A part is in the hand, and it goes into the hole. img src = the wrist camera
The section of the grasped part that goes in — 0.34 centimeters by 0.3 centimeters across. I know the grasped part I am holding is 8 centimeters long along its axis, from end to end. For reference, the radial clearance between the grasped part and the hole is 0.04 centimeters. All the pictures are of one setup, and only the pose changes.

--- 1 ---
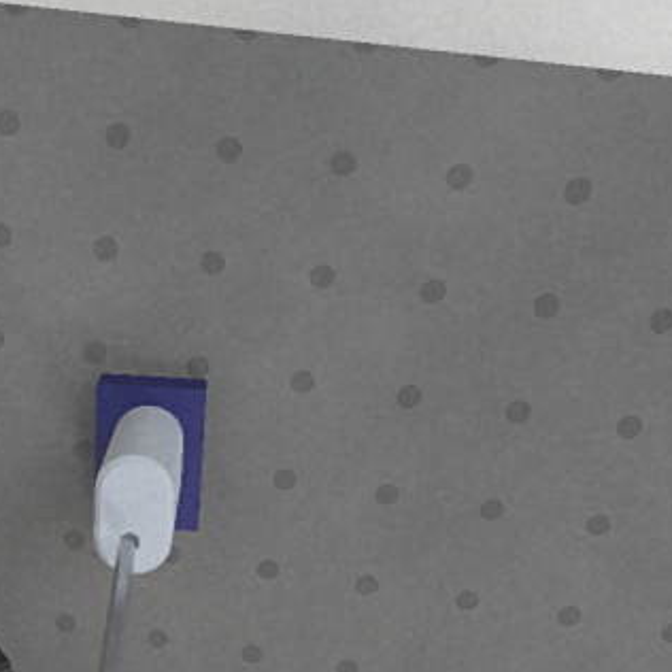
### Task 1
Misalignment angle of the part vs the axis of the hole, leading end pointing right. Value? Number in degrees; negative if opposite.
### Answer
-3
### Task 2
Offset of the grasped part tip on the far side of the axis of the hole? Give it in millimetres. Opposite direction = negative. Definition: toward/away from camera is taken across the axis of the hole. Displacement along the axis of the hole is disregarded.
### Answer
-1

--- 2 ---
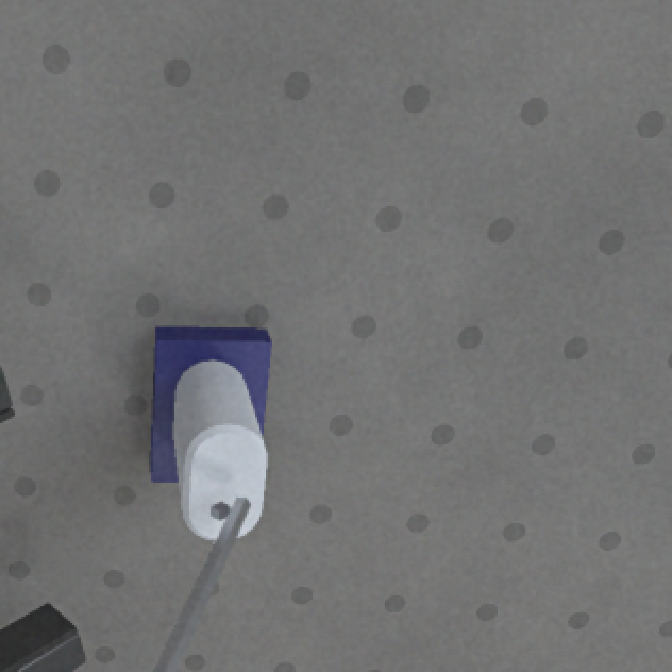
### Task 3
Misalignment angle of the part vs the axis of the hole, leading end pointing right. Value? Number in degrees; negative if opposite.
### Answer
+19
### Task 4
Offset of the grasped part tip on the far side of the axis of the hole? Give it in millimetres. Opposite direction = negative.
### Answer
-4

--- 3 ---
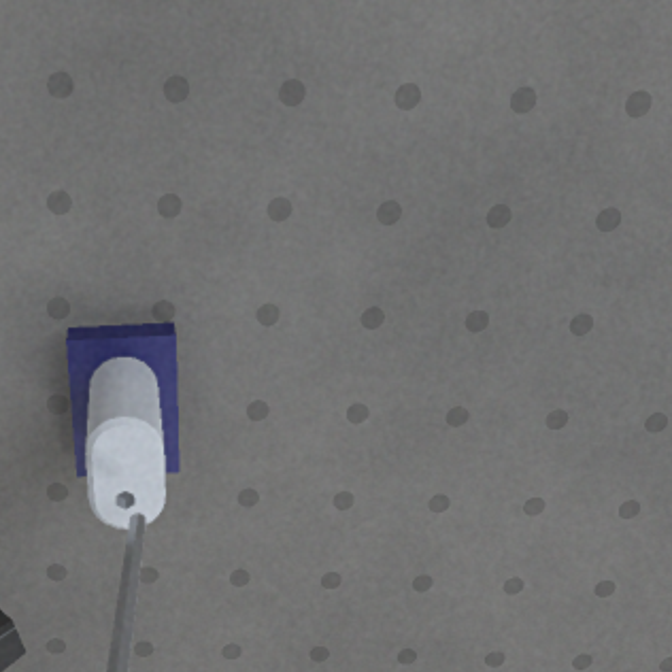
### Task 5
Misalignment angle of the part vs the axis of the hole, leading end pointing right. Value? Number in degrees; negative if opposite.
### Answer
+4
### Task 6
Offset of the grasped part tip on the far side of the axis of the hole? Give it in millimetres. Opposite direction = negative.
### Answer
-2

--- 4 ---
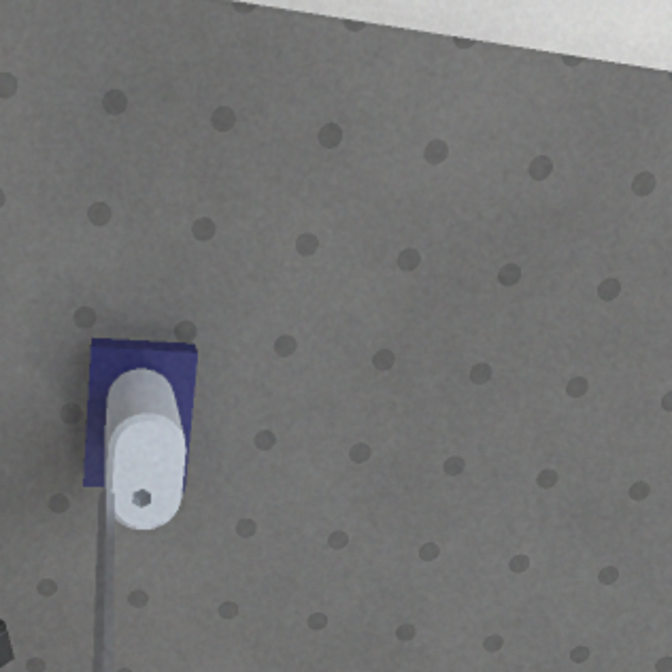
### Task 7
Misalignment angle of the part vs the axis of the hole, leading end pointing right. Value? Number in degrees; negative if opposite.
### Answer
+1
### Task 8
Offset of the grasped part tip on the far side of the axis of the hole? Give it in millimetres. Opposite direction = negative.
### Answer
-6

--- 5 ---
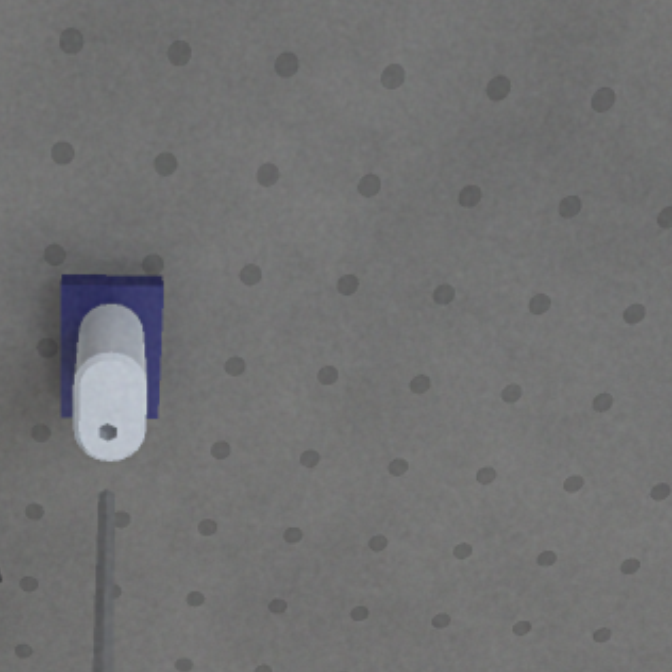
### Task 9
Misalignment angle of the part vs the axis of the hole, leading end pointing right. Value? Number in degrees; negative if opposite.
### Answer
0
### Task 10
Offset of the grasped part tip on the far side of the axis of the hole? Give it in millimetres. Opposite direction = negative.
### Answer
0

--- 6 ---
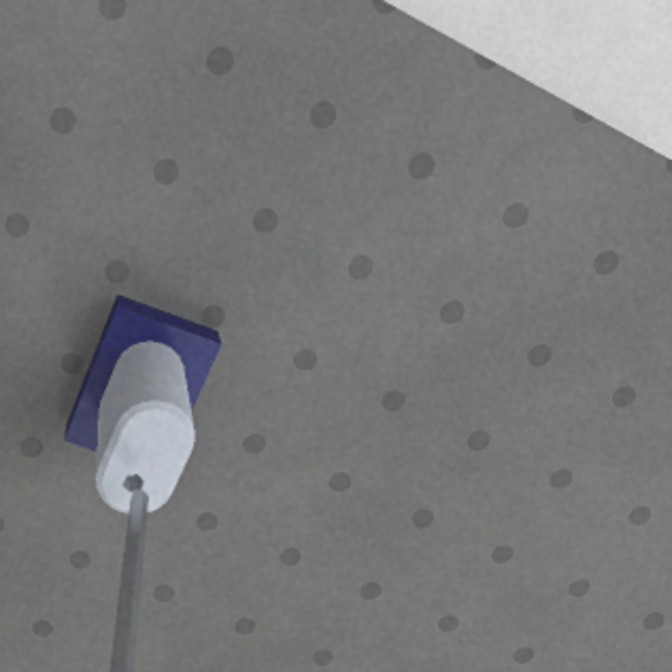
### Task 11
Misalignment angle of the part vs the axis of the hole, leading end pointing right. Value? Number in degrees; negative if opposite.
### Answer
+4
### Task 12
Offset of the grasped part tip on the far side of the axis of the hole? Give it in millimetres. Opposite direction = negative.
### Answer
-1

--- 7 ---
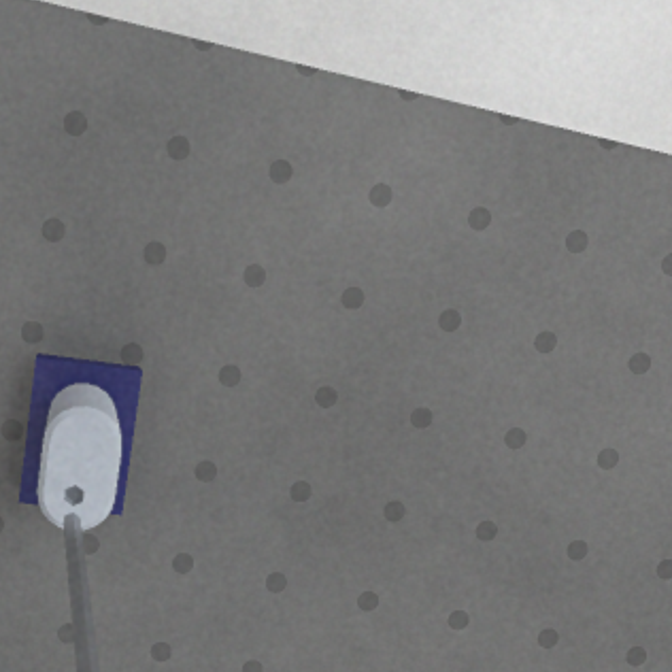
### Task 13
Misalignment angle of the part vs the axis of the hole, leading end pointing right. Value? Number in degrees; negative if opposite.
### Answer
-3
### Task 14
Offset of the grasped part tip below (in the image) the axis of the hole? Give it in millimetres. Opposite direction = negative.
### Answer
+3

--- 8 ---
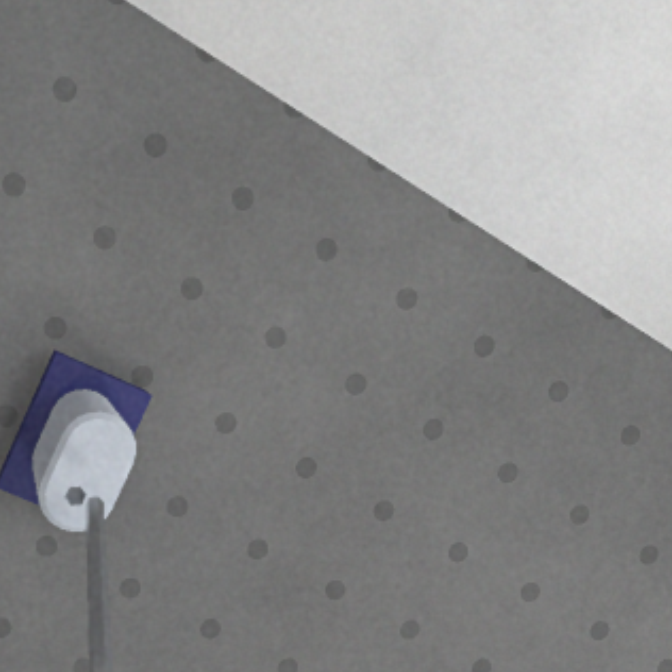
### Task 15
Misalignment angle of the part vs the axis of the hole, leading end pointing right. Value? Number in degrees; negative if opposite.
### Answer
+5
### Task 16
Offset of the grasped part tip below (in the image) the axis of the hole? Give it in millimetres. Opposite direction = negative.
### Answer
-1
